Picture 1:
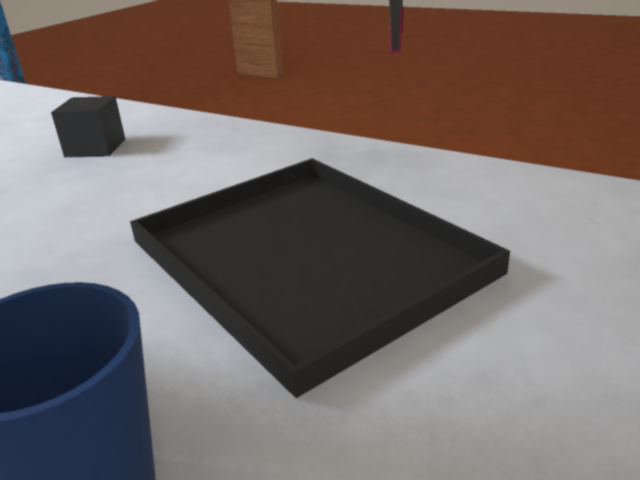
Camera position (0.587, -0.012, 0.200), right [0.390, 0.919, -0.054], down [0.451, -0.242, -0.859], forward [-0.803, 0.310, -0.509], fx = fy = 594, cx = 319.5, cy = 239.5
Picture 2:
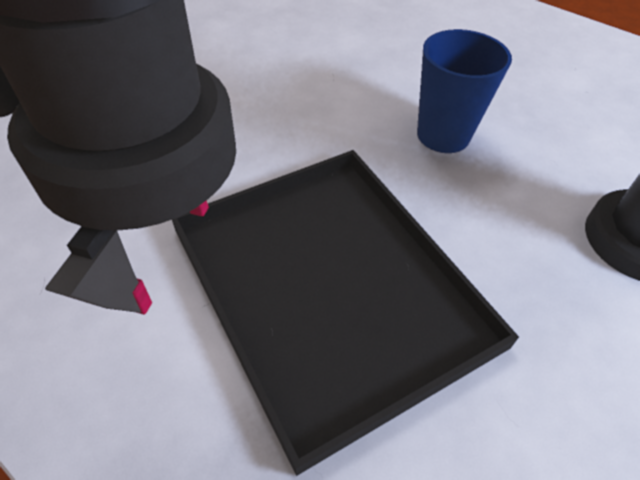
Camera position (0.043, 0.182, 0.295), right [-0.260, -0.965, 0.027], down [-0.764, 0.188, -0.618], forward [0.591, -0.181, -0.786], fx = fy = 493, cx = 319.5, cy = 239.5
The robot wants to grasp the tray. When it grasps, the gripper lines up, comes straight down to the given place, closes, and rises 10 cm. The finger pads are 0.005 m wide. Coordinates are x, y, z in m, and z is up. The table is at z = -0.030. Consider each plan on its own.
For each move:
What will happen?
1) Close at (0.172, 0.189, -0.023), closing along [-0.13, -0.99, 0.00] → It swings in the fingers, since they grip too far from its center of mass.
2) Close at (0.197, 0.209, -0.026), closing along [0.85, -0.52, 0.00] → A finger hits the tray on the way in.
